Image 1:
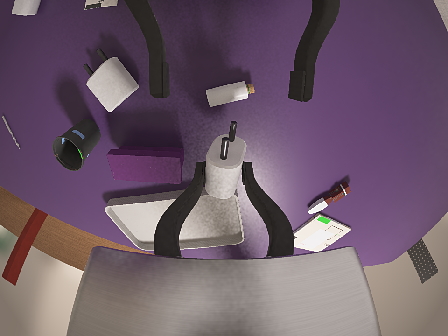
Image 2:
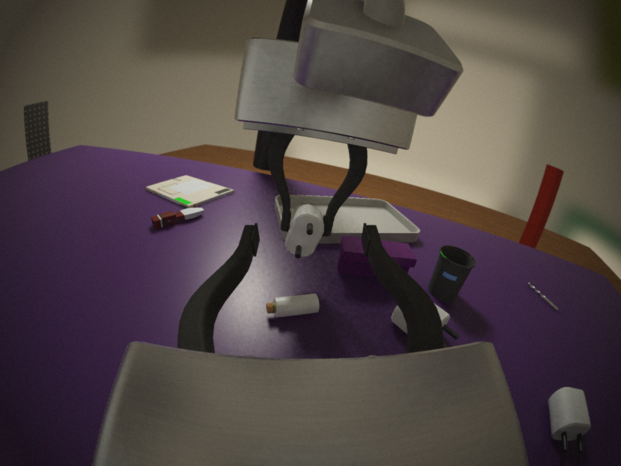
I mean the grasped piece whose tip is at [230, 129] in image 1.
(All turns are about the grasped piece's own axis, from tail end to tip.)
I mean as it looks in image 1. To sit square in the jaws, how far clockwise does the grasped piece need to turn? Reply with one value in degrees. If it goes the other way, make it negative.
-16.6
